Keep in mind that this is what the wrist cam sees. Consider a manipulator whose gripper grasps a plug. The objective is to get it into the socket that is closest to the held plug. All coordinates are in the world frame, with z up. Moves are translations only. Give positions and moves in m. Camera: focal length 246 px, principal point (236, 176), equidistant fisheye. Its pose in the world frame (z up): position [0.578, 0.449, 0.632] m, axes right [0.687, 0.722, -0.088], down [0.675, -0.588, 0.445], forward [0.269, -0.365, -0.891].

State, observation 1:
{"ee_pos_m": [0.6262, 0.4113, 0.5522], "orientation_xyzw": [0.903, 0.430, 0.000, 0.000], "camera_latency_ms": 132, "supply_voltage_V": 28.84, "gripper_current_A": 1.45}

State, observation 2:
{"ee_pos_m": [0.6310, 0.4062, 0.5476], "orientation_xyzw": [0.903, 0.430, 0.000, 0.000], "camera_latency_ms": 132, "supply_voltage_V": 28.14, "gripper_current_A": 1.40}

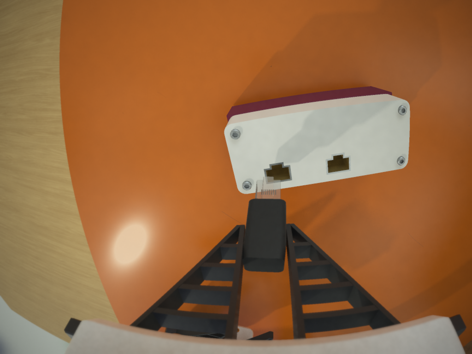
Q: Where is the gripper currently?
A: [0.6310, 0.4062, 0.5476]
